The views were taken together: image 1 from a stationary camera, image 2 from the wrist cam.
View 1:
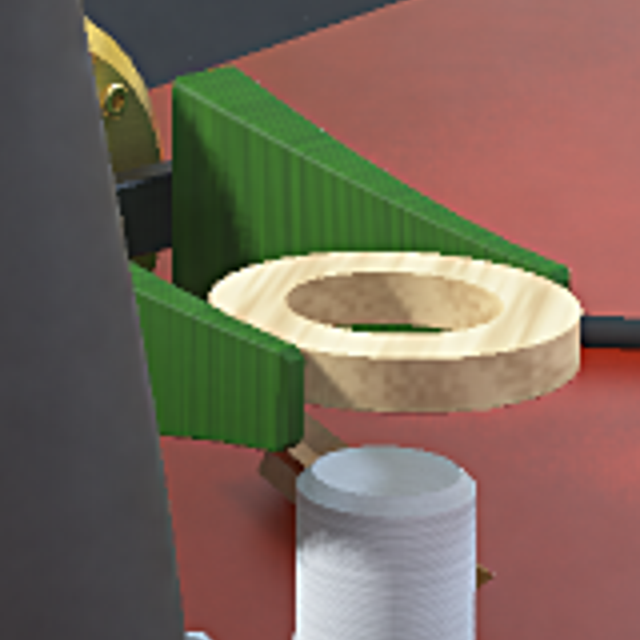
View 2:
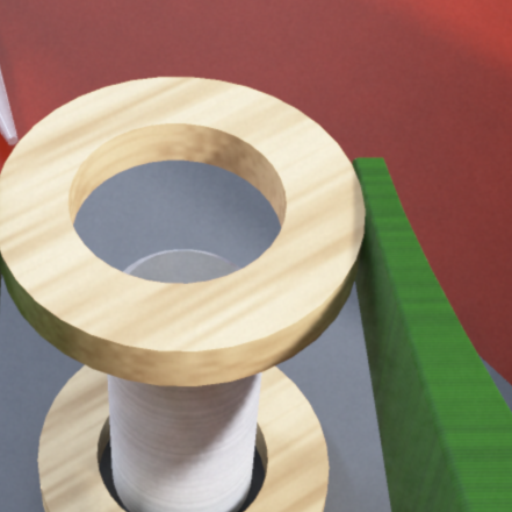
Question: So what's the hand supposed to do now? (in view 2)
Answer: It's lined up and straight, so guide it straight on.
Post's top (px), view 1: (386, 470)
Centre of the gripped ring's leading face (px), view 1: (393, 355)
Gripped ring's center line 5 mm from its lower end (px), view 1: (393, 318)
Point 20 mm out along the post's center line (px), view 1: (388, 322)
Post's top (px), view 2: (185, 302)
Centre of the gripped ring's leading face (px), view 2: (176, 234)
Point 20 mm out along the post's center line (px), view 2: (187, 206)
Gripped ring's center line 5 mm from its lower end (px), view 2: (176, 209)
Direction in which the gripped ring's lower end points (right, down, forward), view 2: [0.05, 0.75, 0.66]
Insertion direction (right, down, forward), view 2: [0.04, 0.75, 0.66]
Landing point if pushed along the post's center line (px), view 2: (175, 305)
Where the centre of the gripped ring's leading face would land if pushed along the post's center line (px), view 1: (391, 467)
